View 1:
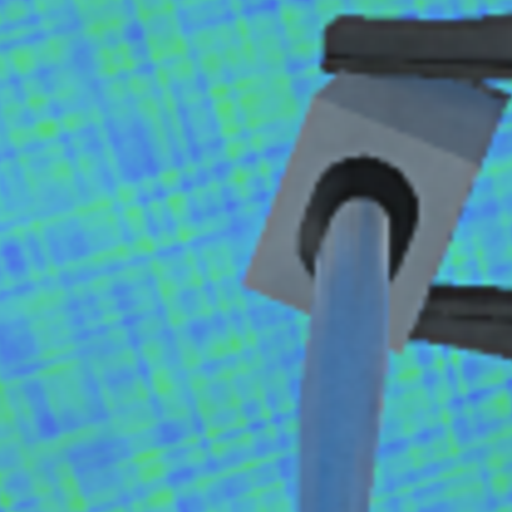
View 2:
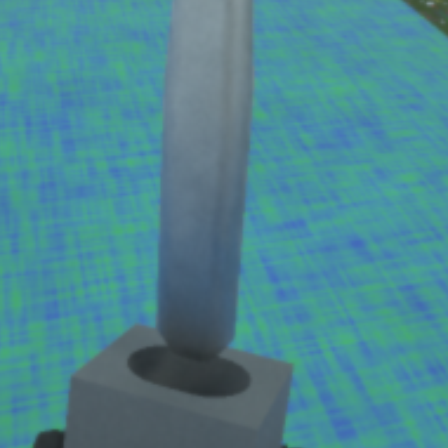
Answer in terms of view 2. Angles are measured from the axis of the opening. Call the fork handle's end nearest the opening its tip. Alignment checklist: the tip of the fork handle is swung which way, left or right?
right

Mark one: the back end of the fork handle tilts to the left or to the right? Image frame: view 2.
left

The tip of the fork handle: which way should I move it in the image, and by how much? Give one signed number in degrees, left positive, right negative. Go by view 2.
3.7°

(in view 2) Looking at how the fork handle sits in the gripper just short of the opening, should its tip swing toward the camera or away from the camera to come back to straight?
Its tip should swing 10.5° toward the camera.
